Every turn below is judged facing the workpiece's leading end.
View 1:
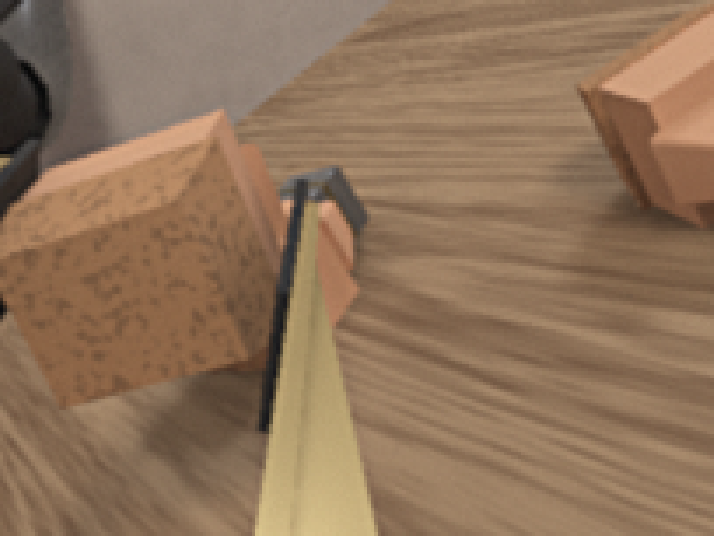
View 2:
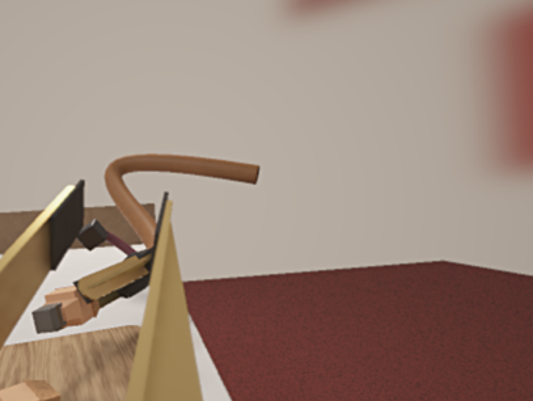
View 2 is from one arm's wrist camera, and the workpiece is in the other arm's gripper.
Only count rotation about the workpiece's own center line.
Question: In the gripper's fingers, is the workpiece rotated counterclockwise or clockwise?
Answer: Clockwise
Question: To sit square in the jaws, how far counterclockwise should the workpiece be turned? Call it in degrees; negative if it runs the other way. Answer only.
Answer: 28
